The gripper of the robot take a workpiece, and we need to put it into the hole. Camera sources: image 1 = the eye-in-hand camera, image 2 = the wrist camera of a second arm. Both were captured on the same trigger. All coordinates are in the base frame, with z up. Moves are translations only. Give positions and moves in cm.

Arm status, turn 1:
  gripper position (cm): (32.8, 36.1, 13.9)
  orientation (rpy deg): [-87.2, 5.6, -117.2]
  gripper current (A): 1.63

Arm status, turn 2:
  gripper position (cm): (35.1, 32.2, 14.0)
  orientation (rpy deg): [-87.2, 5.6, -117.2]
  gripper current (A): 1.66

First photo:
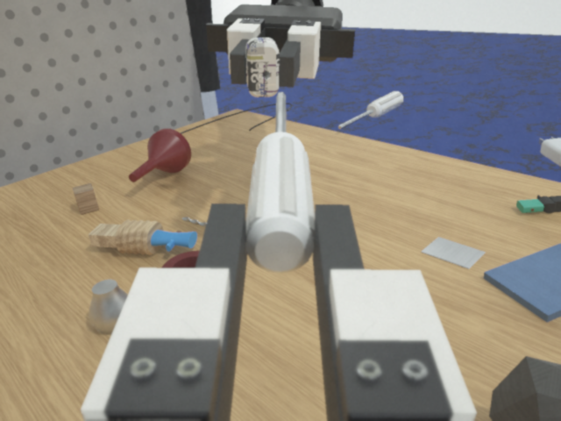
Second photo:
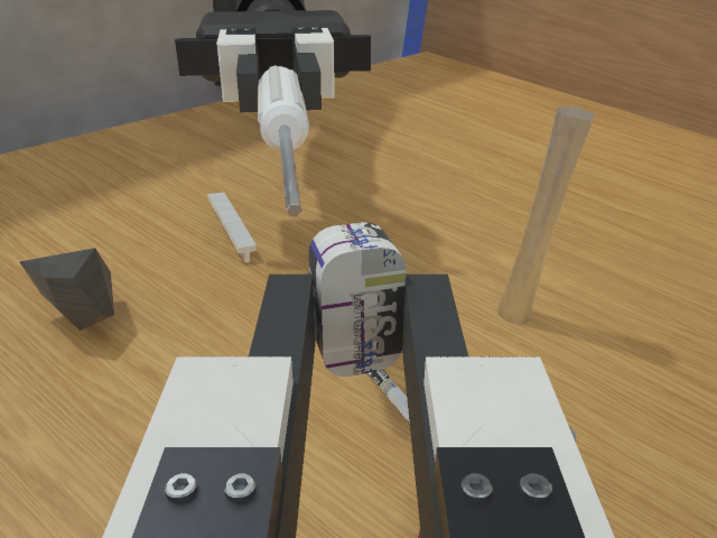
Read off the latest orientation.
[-87.2, 5.6, -117.2]
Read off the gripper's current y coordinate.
32.2 cm
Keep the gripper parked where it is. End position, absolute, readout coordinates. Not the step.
(35.1, 32.2, 14.0)
